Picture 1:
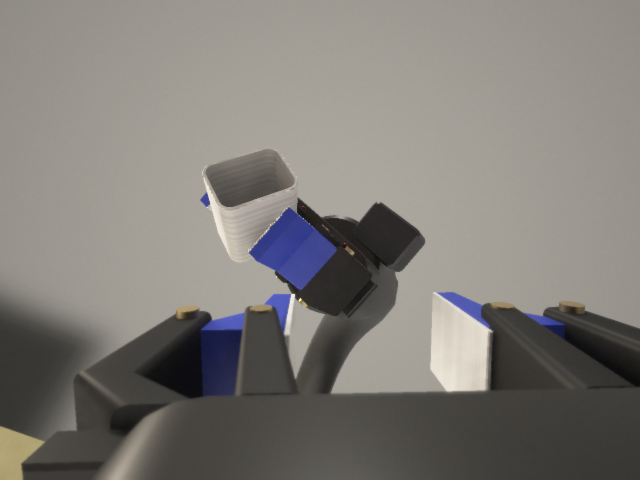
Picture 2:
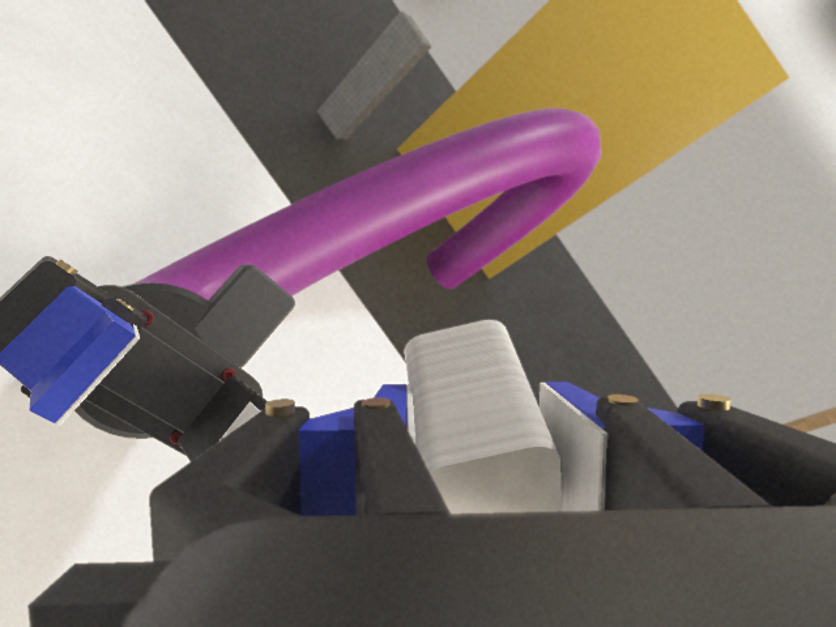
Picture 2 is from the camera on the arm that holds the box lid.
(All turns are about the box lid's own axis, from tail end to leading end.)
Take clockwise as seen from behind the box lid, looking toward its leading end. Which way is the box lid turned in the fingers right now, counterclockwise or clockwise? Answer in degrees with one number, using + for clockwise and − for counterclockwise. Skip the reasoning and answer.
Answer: -13
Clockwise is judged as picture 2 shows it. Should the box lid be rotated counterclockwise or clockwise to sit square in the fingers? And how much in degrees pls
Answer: clockwise, 13 degrees
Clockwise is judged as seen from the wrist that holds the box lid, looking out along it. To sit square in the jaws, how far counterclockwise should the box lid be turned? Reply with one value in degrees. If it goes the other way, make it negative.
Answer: -13
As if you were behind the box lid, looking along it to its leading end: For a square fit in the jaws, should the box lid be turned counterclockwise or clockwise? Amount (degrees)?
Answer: clockwise, 13 degrees
